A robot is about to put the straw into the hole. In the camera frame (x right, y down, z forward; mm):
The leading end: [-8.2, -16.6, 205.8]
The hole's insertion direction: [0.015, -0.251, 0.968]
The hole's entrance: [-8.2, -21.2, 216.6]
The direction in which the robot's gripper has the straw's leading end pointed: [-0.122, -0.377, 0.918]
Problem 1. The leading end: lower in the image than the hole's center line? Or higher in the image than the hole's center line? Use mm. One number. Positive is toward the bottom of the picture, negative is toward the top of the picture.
1.7

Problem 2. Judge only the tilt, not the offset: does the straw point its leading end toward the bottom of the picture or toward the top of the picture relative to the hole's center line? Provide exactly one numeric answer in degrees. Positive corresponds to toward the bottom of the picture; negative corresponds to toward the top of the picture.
-8

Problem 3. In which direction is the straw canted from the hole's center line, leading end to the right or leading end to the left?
Left
